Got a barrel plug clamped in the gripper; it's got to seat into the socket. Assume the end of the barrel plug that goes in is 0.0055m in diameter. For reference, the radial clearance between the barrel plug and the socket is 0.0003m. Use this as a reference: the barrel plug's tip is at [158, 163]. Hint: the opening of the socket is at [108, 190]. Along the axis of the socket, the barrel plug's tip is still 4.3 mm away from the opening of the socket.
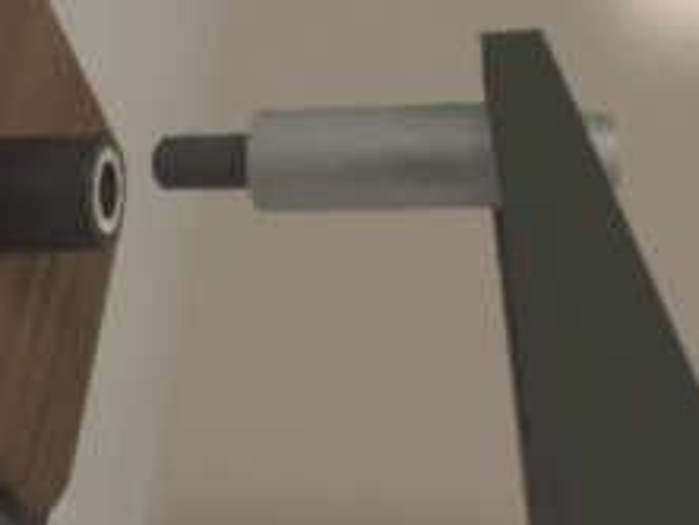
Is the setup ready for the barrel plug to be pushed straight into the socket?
Not yet. Tilt the barrel plug's tail end 4° away from the camera, pivoting on its tip. Shift the barrel plug 2.4 mm down in the image and 3.0 mm toward the camera. Then push it straight in.
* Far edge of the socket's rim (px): [118, 189]
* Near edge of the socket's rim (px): [97, 191]
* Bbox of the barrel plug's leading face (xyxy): [151, 144, 165, 182]
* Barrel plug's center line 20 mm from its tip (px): [347, 158]
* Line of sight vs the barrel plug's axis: 69°
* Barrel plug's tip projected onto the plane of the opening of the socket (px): [118, 165]
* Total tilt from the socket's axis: 4°
